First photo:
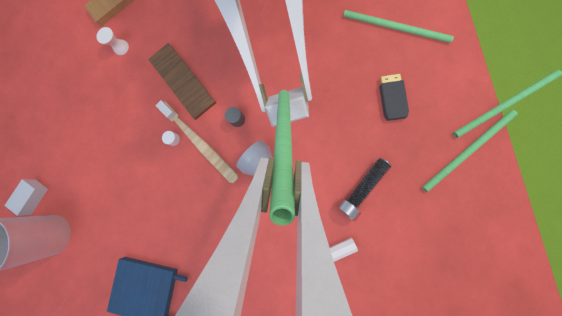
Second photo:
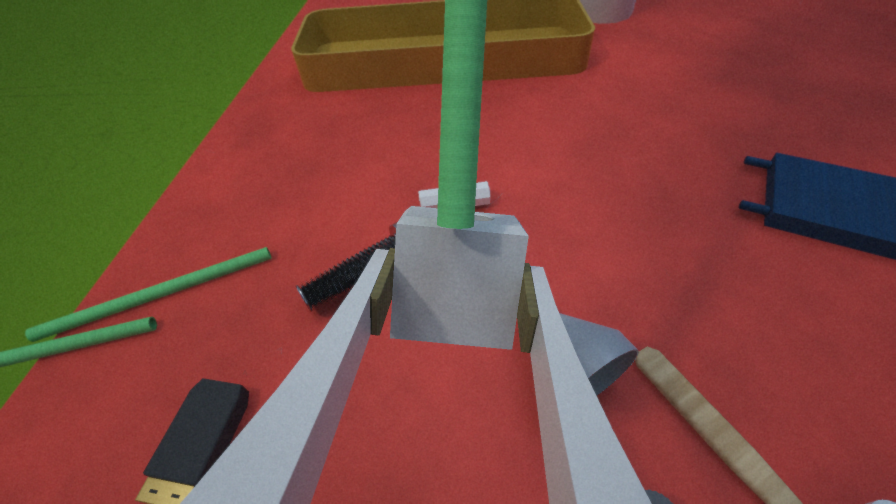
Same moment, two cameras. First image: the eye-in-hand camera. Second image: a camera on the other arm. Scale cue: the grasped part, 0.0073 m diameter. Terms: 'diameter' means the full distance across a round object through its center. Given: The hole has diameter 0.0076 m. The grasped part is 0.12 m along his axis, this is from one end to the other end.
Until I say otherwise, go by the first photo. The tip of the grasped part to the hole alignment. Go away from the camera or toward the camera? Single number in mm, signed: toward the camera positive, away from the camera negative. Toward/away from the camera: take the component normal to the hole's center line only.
-13.1
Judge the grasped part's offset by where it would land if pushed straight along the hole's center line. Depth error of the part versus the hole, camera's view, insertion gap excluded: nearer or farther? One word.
nearer
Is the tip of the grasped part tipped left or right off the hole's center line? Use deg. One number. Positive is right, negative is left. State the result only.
-3
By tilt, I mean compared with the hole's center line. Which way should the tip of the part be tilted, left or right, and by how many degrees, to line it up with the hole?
Right, 3 degrees
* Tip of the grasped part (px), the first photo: (283, 95)
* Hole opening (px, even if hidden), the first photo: (282, 114)
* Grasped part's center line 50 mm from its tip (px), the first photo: (283, 123)
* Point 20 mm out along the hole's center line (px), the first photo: (281, 124)
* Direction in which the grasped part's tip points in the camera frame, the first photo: [0.01, -0.49, 0.87]
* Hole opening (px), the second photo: (476, 216)
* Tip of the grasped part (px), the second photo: (455, 225)
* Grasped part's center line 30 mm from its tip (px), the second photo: (463, 60)
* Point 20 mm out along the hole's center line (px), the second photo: (486, 124)
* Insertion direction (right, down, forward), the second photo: [-0.09, 0.96, 0.27]
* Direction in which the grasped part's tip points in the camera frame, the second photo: [-0.04, 0.97, 0.25]
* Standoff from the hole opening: 0.3 mm
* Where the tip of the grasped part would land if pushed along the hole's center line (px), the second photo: (455, 226)
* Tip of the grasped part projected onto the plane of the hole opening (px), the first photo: (283, 95)
